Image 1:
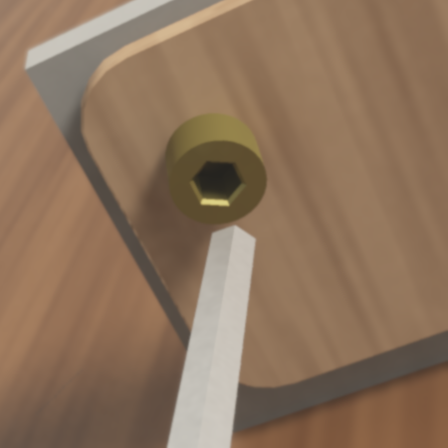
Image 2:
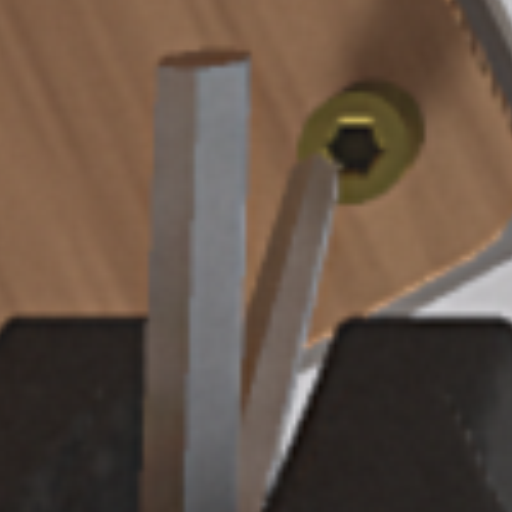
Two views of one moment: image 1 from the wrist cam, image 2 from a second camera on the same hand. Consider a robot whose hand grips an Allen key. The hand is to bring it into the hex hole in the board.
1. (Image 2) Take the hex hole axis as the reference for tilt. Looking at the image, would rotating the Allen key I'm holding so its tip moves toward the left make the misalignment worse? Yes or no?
Yes

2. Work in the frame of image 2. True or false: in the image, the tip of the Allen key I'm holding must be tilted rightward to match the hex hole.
True

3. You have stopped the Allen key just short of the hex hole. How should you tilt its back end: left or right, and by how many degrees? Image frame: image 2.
Left, 12°

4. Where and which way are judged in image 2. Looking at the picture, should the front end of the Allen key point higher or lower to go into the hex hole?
lower
